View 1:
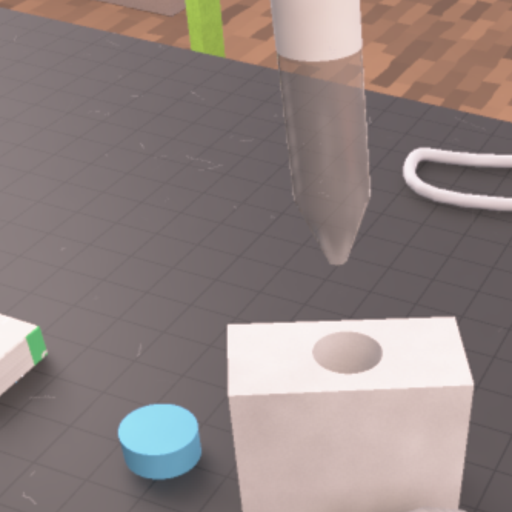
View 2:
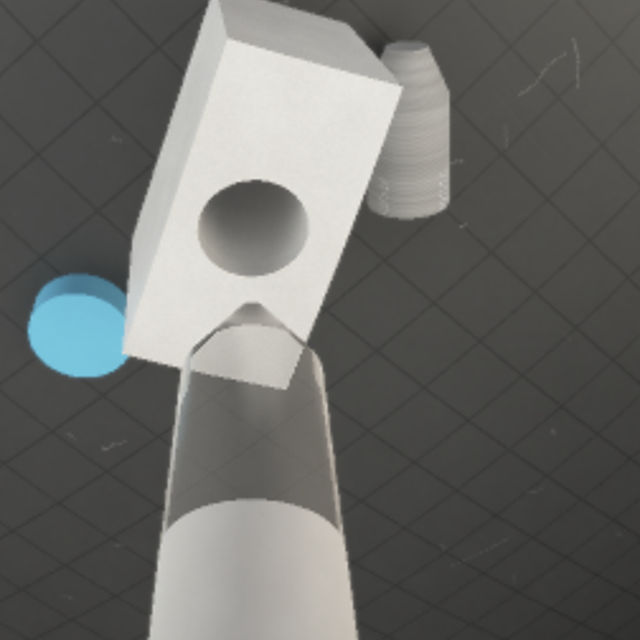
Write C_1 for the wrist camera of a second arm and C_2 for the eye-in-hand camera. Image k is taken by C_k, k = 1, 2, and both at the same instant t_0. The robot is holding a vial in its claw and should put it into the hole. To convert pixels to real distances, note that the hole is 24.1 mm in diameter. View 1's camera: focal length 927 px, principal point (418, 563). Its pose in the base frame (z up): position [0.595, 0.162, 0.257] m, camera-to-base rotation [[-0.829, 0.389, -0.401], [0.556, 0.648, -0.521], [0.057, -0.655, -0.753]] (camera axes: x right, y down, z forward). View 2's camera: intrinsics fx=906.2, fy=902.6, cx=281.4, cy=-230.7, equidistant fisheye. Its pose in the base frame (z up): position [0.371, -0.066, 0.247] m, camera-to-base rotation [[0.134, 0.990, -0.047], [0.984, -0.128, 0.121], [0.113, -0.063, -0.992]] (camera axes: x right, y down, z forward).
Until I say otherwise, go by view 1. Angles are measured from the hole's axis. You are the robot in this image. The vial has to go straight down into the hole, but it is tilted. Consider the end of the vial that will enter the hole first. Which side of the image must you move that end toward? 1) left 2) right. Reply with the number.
1
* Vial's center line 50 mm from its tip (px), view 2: (252, 498)
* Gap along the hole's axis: 34 mm
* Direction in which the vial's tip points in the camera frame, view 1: [0.02, 0.70, 0.72]
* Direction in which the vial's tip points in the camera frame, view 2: [-0.03, 0.02, 1.00]

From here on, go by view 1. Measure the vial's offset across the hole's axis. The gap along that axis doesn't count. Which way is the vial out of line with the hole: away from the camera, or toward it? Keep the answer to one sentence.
It is out of line away from the camera.

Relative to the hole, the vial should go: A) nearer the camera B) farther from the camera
A
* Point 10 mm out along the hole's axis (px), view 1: (347, 327)
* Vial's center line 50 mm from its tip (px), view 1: (323, 92)
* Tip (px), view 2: (252, 314)
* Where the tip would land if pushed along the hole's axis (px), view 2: (239, 238)
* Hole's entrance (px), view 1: (347, 352)

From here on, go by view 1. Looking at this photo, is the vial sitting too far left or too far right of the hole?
It's sitting too far left.

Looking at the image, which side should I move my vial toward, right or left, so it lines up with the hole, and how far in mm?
Right, 3 mm
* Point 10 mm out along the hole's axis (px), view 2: (257, 249)

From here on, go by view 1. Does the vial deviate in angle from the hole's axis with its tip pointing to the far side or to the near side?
Near side

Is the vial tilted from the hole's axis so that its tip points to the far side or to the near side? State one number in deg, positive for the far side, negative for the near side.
-4
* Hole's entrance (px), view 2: (253, 229)
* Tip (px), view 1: (337, 260)
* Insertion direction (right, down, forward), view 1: [-0.06, 0.66, 0.75]
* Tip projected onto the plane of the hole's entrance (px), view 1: (338, 348)

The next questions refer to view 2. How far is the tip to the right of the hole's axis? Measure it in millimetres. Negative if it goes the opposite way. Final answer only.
-3

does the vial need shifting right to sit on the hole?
yes

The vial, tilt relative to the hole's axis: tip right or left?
Right
